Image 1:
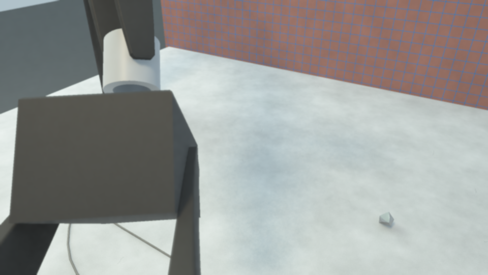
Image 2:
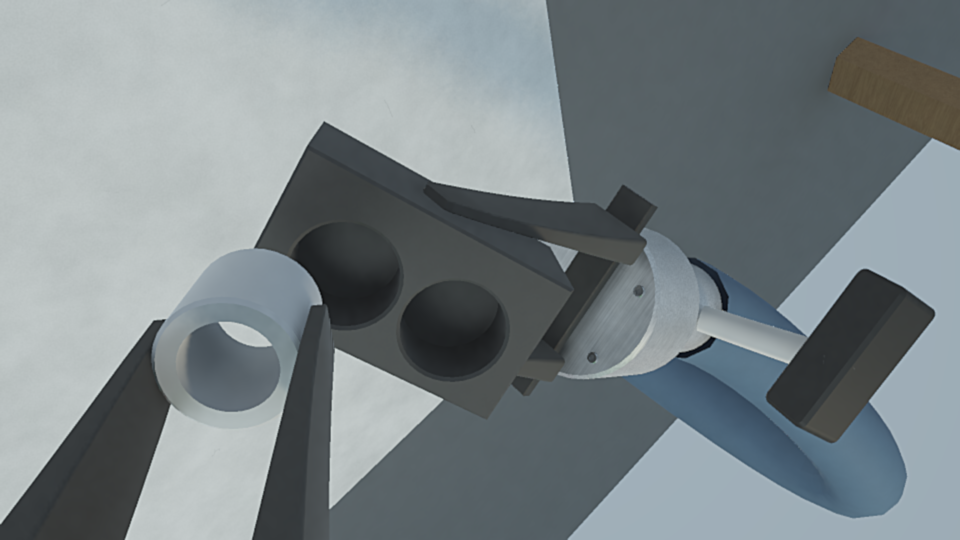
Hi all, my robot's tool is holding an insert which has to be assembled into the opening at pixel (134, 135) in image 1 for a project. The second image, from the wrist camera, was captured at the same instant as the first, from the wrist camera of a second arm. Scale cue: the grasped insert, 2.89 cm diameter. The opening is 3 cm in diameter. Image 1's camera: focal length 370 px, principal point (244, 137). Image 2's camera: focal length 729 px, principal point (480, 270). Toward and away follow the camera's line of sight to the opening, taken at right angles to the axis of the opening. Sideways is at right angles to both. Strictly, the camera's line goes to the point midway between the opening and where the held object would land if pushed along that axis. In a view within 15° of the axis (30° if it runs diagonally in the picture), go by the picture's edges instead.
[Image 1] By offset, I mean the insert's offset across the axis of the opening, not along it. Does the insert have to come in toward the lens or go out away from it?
in

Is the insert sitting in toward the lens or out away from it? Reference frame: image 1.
out

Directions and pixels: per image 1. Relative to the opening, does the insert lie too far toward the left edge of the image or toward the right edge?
It lies too far toward the left edge.

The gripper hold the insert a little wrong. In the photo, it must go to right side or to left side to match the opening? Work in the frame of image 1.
Right side
